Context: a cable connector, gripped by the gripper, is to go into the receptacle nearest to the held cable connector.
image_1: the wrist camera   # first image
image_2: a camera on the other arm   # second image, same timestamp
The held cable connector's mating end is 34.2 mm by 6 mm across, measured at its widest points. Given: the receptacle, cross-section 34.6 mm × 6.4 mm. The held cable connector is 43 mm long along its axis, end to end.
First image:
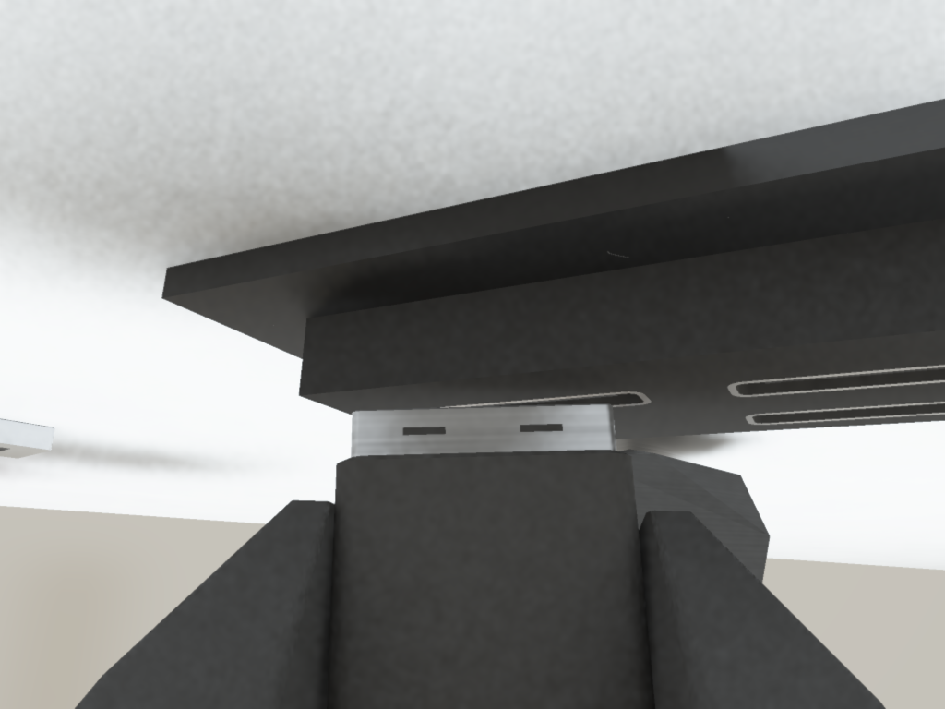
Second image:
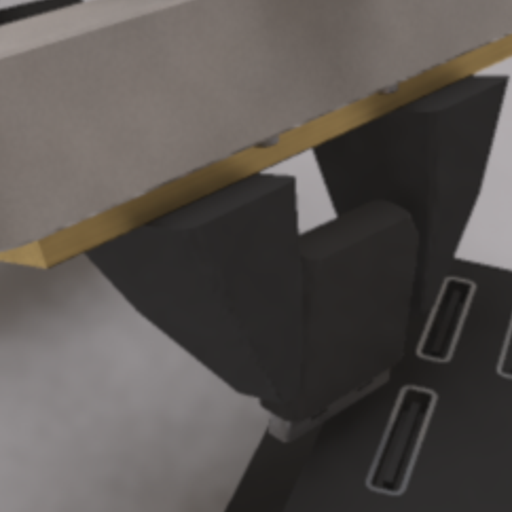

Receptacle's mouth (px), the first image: (529, 406)
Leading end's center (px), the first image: (482, 411)
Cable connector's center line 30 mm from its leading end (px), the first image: (488, 653)
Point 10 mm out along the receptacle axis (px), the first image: (529, 471)
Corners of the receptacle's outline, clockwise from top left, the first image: (422, 410), (635, 392), (646, 402), (441, 418)
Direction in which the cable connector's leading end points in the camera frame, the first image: [-0.02, -0.94, 0.33]
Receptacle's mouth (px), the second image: (403, 437)
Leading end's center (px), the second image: (330, 405)
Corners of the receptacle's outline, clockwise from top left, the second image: (406, 387), (433, 393), (398, 493), (369, 486)
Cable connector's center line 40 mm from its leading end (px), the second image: (347, 242)
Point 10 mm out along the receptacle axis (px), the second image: (407, 402)
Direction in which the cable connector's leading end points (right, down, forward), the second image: [-0.14, 0.80, 0.58]
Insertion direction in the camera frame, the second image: [-0.13, 0.76, 0.63]
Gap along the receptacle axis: 4.5 mm
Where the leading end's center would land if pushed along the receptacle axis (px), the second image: (329, 420)
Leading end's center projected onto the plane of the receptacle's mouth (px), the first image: (483, 379)

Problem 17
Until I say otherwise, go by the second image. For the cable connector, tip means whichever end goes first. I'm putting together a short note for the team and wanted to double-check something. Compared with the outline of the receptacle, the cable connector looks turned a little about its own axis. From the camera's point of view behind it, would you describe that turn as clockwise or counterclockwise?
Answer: Clockwise

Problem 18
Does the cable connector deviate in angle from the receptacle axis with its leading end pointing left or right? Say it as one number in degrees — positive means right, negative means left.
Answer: -1

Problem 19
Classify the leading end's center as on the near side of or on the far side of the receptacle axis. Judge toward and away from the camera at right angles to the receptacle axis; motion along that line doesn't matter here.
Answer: Far side

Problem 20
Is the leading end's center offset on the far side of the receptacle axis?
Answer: Yes

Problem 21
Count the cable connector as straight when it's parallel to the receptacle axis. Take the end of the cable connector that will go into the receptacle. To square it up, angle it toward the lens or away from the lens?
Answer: Away from the lens

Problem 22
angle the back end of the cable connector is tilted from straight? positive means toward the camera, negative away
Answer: -3°
